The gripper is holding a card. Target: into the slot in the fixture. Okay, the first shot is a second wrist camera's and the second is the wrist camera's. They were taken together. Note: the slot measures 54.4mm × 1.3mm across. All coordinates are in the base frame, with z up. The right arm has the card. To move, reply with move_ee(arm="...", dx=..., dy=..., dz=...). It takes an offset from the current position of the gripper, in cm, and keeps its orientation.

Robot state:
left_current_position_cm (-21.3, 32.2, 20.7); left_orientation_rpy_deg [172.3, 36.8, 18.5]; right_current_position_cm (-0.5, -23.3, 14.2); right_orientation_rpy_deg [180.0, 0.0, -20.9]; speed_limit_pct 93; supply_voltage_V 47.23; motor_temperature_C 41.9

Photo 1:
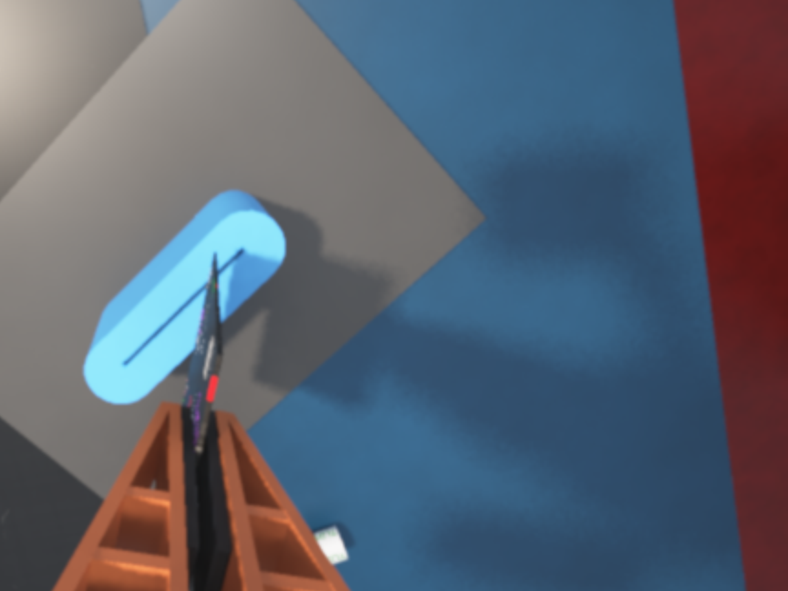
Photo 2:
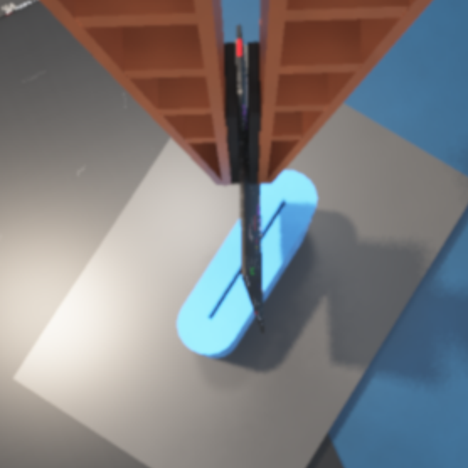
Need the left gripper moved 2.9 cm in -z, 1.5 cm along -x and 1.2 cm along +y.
move_ee(arm="left", dx=-1.5, dy=1.2, dz=-2.9)
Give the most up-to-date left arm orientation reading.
[172.3, 36.8, 18.5]
